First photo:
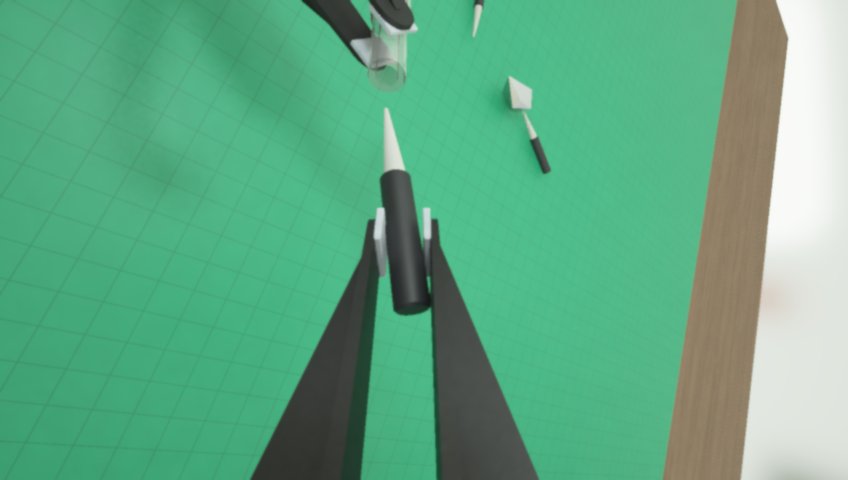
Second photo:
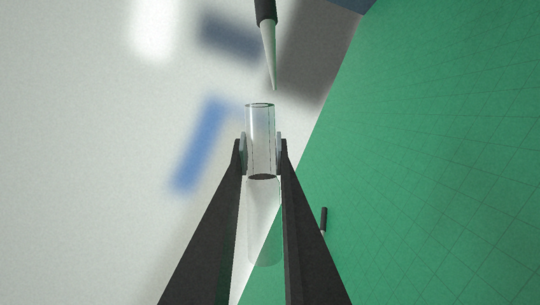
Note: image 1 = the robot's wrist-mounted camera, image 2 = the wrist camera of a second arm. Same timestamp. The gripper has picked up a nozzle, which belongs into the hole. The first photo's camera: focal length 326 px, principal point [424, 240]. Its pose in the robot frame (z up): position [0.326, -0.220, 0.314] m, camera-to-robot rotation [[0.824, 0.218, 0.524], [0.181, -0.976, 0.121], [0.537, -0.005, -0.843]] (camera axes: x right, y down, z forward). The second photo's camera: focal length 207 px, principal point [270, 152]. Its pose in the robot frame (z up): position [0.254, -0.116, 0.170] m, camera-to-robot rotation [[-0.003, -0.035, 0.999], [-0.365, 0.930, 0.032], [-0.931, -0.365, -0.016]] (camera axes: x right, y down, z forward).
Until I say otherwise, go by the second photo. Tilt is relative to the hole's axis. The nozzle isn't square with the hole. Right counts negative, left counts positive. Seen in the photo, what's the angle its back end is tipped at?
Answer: 4°
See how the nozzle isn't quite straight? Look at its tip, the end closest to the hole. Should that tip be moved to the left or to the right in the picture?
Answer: Left
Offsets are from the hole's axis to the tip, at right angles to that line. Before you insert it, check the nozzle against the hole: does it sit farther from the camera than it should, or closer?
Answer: Farther
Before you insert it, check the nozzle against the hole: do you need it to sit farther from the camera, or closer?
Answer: Closer
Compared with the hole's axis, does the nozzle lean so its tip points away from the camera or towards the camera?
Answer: Towards
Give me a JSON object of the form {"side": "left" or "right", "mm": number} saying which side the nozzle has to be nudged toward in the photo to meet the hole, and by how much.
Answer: {"side": "left", "mm": 9}
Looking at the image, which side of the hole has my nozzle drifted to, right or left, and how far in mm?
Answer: Right, 9 mm
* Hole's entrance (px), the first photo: [386, 76]
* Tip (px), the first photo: [385, 109]
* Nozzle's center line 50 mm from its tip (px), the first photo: [397, 198]
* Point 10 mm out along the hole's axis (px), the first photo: [385, 91]
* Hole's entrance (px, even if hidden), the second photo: [259, 105]
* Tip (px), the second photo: [275, 90]
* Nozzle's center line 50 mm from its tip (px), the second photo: [265, 7]
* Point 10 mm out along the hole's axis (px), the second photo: [258, 87]
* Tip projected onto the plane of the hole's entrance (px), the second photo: [275, 106]
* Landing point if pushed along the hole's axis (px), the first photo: [386, 96]
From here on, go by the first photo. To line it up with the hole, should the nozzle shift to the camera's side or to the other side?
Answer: the camera's side
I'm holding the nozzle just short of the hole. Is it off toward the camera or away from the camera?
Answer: It's off away from the camera.
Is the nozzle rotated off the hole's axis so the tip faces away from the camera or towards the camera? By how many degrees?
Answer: Away, 1 degree
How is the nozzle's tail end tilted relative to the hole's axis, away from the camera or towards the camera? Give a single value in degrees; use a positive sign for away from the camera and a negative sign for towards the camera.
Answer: -1
